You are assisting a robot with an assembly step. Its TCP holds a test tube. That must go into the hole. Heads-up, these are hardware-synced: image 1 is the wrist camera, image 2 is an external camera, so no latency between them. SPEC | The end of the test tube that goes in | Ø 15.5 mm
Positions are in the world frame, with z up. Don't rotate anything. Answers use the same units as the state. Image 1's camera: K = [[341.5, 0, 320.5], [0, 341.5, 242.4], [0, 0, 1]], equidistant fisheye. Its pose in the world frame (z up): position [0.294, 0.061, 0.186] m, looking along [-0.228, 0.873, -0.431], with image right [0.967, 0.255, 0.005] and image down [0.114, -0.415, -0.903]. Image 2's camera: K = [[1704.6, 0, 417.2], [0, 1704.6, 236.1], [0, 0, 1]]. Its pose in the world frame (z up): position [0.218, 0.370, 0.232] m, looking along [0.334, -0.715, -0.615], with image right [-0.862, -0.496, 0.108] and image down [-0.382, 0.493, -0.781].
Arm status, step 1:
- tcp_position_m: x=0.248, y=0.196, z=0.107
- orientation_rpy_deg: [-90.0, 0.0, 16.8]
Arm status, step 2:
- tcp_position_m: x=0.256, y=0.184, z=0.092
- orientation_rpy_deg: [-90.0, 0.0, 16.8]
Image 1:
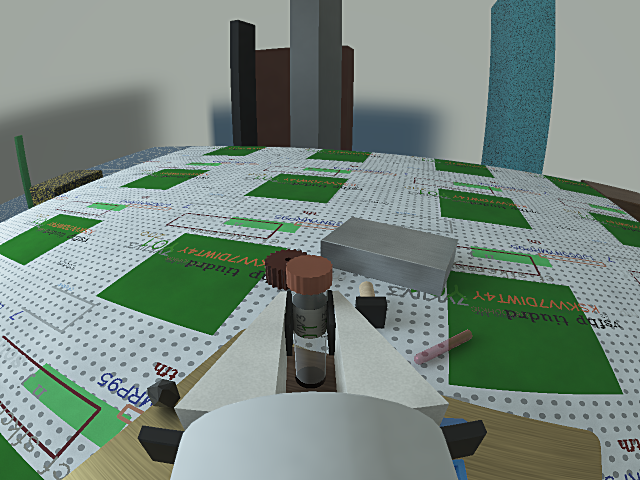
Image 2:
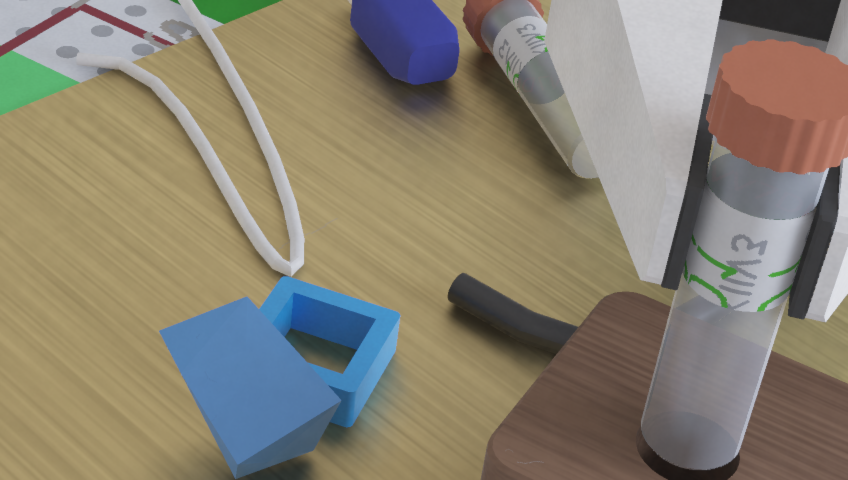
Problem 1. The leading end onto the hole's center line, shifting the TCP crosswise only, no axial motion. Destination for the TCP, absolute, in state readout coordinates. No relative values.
x=0.256, y=0.184, z=0.092

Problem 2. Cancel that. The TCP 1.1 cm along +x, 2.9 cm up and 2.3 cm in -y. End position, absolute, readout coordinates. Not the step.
x=0.267, y=0.161, z=0.121

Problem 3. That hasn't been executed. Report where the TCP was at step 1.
x=0.248, y=0.196, z=0.107
